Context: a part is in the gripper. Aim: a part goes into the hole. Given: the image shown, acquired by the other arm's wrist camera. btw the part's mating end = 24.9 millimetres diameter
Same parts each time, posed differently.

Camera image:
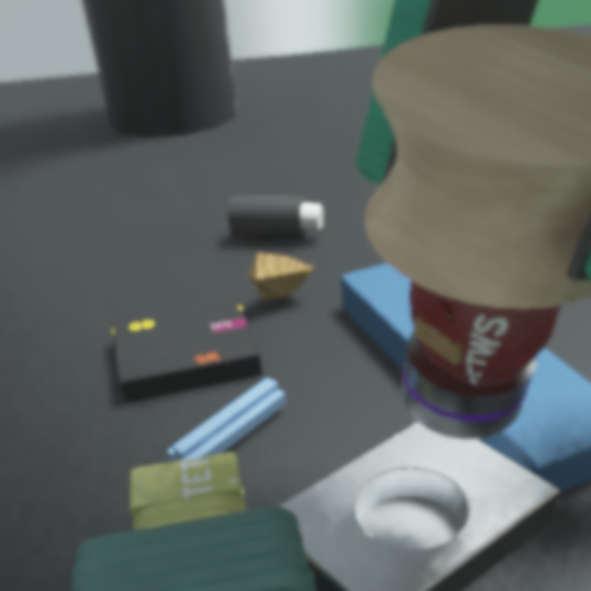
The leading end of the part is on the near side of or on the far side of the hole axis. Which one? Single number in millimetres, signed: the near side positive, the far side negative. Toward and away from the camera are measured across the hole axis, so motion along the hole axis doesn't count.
-3.9

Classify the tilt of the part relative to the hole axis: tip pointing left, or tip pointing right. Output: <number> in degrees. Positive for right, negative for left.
-5

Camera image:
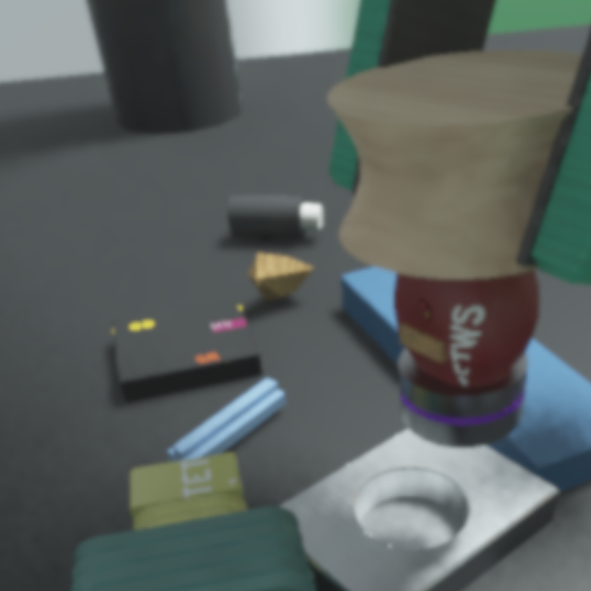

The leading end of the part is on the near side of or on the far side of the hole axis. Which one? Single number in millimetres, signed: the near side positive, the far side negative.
-1.8

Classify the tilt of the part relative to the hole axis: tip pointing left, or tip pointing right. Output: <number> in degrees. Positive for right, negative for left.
3

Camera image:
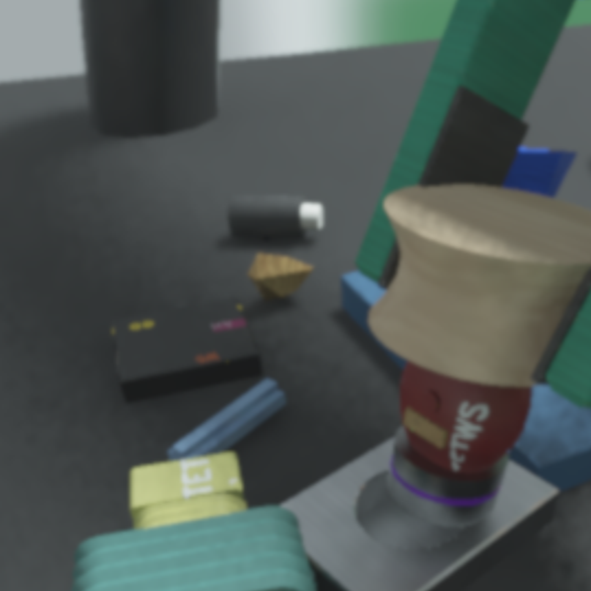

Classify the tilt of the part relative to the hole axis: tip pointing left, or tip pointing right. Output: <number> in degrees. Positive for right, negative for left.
-8

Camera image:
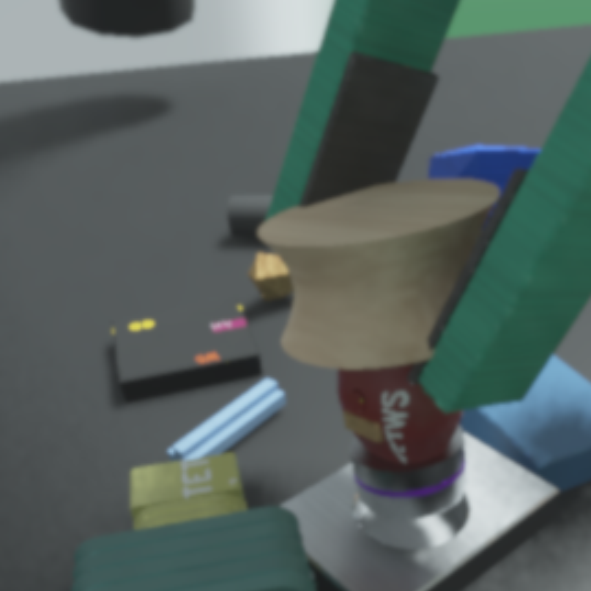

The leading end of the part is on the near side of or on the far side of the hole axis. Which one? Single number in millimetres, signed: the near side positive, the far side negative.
0.2

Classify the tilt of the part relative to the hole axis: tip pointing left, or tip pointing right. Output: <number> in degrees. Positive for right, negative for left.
8

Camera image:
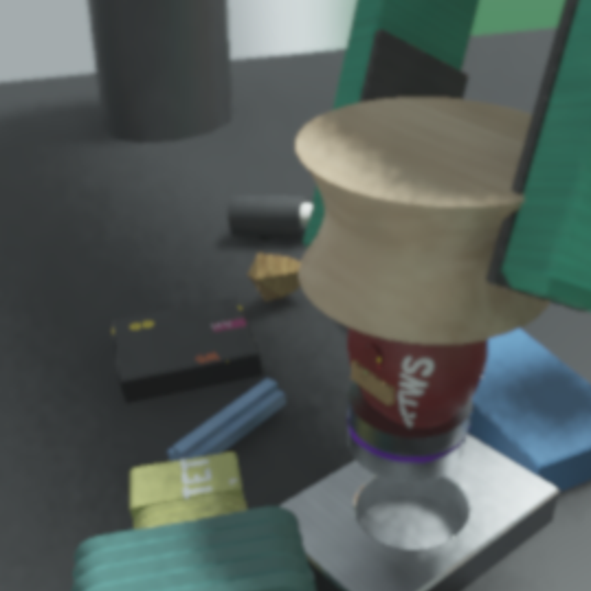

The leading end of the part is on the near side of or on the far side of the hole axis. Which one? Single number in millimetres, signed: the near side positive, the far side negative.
1.0

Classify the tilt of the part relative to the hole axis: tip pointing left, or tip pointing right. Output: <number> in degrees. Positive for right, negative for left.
-4

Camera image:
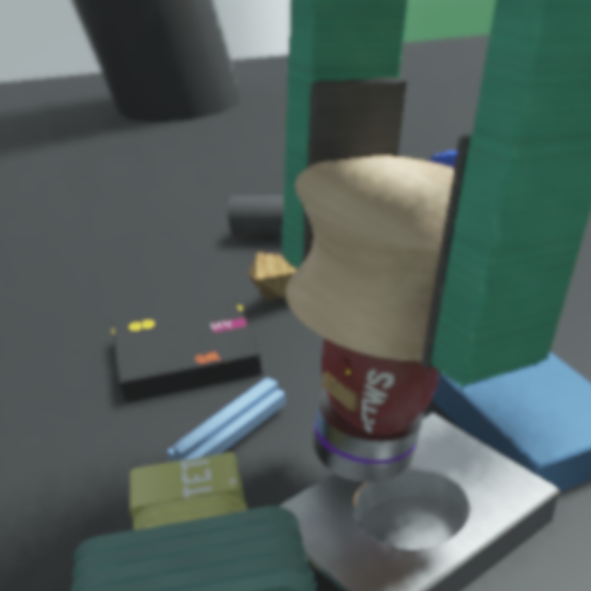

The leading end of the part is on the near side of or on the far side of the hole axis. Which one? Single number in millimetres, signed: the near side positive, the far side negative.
-14.9

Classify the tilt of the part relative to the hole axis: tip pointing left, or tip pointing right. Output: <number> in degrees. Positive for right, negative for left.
-10

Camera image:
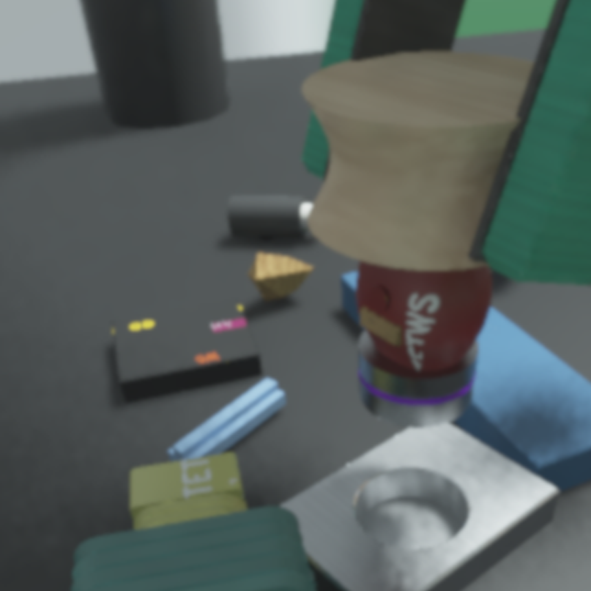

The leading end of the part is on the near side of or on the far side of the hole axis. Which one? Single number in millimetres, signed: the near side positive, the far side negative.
-10.3

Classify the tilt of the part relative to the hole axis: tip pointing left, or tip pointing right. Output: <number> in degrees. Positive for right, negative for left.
-2

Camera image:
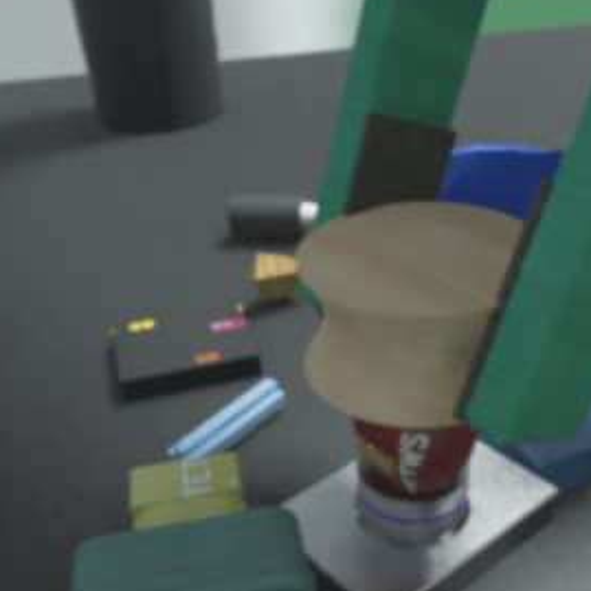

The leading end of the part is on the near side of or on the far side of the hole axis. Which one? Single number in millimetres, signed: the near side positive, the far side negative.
0.0

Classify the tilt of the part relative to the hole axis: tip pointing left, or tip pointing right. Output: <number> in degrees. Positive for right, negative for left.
0
